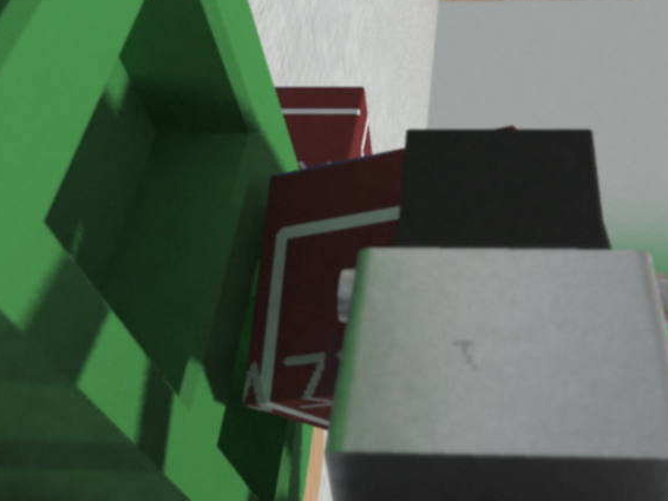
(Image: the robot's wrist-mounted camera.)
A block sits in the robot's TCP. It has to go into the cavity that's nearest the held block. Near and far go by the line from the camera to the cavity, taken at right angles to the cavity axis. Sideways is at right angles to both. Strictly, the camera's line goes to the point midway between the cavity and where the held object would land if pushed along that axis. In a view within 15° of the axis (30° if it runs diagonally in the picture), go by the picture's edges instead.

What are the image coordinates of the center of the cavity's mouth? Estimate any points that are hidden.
(278, 353)
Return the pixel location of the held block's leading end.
(313, 311)
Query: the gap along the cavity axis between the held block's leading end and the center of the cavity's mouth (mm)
7.7 mm
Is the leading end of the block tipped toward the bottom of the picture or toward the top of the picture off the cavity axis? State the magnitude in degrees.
down, 7.1°
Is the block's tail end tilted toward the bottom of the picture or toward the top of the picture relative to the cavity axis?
up
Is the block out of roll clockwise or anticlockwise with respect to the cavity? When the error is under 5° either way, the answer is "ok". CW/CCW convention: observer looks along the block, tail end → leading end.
anticlockwise
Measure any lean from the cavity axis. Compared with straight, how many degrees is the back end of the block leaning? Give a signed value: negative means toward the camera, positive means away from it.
-18.1°
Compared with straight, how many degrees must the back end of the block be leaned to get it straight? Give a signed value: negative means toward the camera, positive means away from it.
+18.1°
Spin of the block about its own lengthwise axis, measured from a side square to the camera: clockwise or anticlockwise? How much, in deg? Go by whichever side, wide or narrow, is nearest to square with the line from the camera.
clockwise, 18.8°
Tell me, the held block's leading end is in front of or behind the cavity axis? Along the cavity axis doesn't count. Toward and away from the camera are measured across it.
in front
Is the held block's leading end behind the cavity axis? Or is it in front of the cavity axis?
in front
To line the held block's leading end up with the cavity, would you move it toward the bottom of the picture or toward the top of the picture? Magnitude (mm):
down, 6.2 mm
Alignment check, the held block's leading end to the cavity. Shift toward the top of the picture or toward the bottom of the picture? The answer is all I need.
down
